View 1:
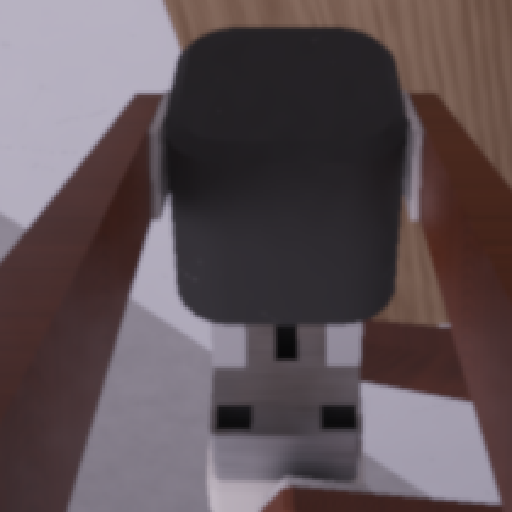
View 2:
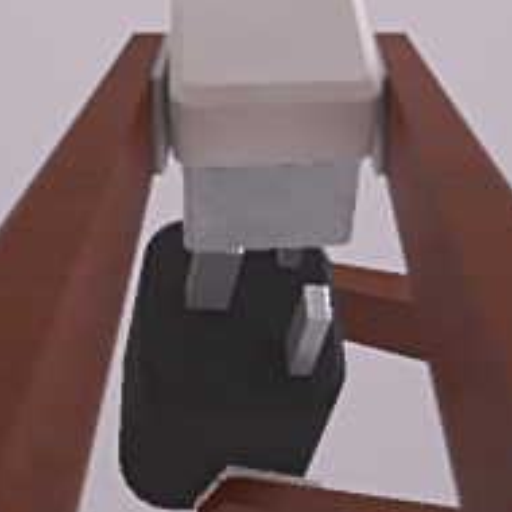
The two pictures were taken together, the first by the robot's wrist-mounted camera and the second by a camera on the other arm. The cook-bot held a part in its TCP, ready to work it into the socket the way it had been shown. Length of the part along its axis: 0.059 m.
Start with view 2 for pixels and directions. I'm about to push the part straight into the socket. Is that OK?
No. Swing the part's back end 9° right, pivoting on its tip. Then guide it straight in.
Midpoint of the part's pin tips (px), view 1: x=286, y=319
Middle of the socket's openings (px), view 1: x=286, y=373
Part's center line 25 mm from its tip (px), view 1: x=286, y=226
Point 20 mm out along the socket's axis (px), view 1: x=286, y=320
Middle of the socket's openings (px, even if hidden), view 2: x=262, y=166
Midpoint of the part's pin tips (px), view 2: x=261, y=243
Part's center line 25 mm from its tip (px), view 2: x=238, y=321
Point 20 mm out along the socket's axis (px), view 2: x=259, y=238
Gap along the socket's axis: 21.3 mm
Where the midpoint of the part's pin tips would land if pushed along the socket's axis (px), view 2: x=265, y=166
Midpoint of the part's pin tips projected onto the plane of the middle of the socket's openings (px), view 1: x=286, y=375
